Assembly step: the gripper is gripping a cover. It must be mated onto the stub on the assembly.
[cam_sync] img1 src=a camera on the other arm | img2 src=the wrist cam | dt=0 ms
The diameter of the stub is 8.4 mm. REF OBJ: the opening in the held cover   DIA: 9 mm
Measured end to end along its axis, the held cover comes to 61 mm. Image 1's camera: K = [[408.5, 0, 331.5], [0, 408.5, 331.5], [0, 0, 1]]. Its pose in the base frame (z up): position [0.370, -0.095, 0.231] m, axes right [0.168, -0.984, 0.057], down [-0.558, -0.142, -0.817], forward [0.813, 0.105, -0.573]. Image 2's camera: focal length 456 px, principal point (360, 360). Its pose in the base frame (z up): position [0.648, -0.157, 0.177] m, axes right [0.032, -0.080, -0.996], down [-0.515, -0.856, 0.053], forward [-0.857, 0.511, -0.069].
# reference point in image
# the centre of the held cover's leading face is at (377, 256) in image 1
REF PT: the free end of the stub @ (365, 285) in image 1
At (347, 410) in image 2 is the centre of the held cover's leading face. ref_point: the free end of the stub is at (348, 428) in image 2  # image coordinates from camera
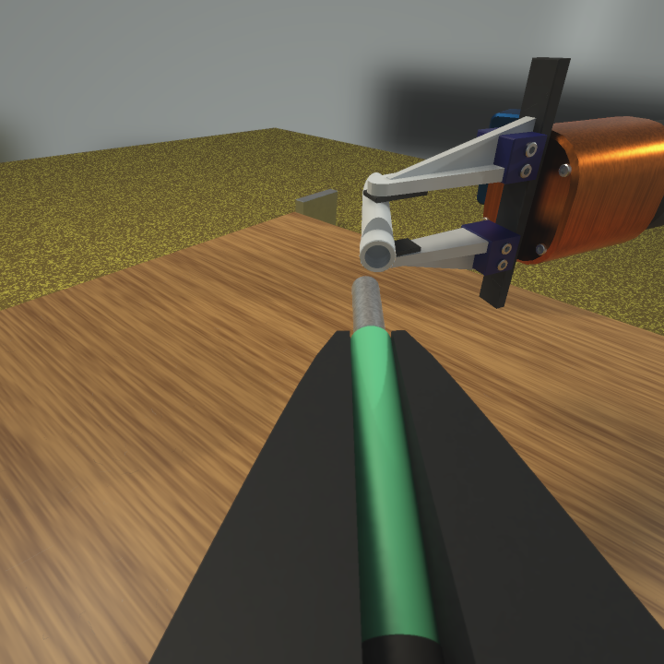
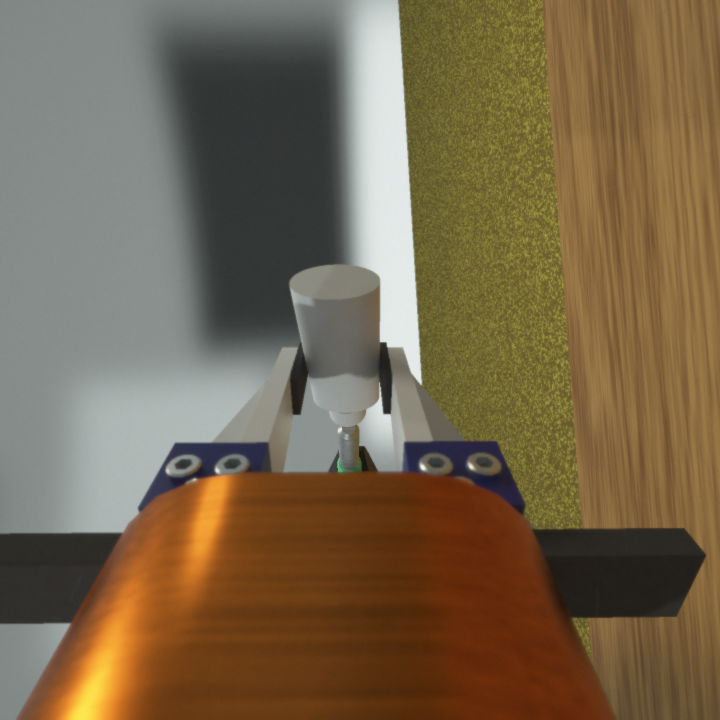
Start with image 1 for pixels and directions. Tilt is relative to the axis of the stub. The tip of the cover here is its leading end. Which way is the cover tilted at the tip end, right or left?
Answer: Left
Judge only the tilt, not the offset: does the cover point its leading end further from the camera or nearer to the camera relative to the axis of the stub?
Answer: Further
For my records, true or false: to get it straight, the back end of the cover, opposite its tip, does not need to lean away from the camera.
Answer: False
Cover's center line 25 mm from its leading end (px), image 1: (376, 227)
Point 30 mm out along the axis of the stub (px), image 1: (361, 245)
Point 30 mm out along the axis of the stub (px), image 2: (347, 381)
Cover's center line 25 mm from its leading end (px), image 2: (343, 368)
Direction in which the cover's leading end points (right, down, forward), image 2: [0.03, 0.60, 0.80]
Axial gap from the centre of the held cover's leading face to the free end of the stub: 20.5 mm
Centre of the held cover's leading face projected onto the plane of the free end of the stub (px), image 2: (348, 440)
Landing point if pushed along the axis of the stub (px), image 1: (382, 285)
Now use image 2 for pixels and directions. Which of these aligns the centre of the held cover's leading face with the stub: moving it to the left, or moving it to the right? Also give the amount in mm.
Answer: 0.1 mm right
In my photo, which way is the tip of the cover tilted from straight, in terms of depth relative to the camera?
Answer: Away from the camera
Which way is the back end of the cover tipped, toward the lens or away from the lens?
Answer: Toward the lens
